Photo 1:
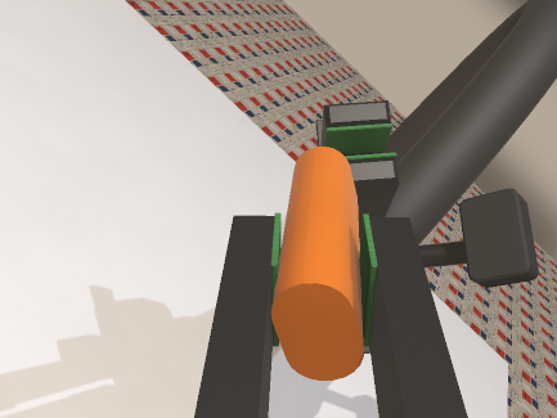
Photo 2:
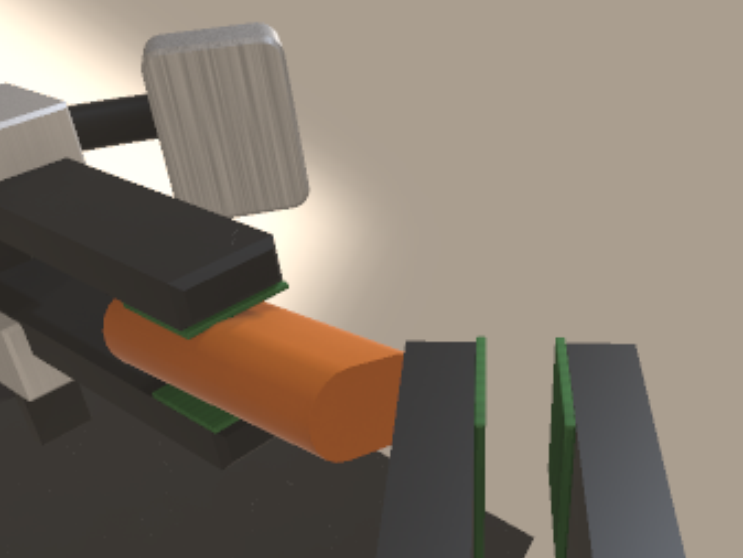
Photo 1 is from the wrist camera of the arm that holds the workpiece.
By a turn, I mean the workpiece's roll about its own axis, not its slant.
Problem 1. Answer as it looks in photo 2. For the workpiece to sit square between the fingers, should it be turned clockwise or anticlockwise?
anticlockwise
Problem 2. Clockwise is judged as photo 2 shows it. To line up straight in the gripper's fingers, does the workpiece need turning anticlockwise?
yes
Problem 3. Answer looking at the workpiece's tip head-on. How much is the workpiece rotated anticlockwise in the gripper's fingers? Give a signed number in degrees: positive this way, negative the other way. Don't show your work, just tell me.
-15.1
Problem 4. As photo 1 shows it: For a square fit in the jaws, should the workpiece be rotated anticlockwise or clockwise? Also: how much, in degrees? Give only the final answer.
clockwise, 15.1°
